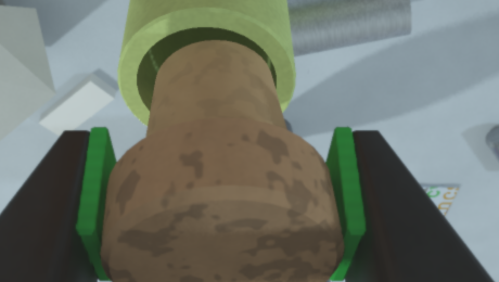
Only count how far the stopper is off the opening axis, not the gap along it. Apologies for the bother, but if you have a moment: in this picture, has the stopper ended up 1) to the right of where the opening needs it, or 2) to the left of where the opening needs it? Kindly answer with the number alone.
1
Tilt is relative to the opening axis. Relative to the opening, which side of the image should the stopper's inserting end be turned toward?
Right
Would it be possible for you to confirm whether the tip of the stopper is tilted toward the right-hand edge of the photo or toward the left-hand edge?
It is tilted toward the left-hand edge.
